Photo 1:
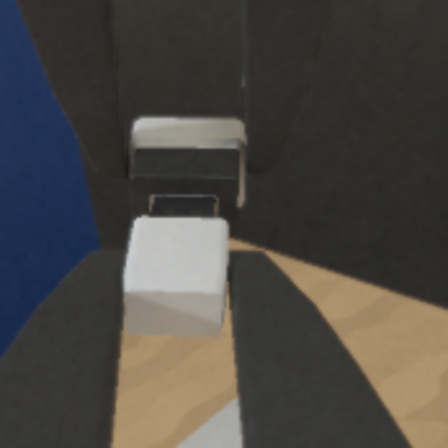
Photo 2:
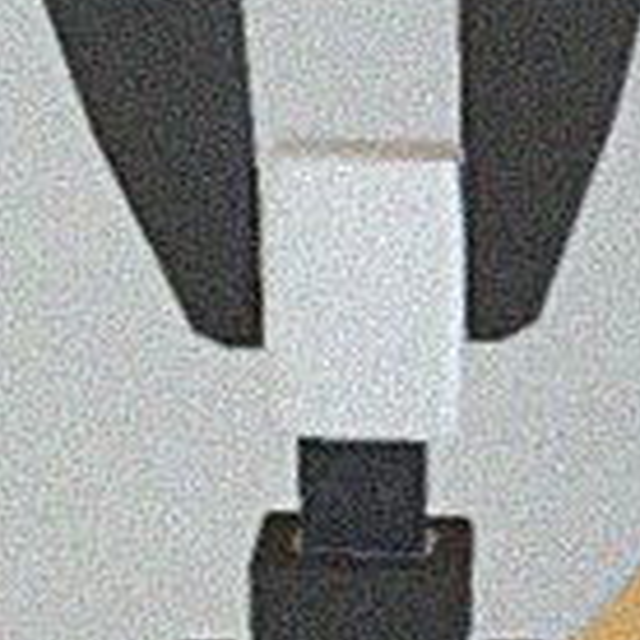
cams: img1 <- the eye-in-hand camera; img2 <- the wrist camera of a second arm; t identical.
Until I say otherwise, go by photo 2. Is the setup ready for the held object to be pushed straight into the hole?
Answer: Yes. It's lined up and straight, so slide it straight in.
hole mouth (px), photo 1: (184, 207)
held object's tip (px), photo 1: (184, 207)
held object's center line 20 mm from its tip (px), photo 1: (178, 261)
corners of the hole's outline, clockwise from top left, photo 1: (152, 196), (215, 197), (215, 218), (153, 217)
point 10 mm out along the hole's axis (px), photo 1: (181, 232)
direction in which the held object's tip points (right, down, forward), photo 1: [0.08, -0.55, 0.83]
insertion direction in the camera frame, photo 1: [0.07, -0.55, 0.83]
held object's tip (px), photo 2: (363, 539)
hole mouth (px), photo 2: (363, 540)
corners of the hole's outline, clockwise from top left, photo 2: (302, 528), (428, 531), (427, 553), (297, 549)
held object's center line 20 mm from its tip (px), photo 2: (364, 335)
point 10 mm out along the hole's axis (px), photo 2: (363, 442)
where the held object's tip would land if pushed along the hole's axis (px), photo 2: (363, 540)
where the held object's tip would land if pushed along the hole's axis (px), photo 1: (184, 207)
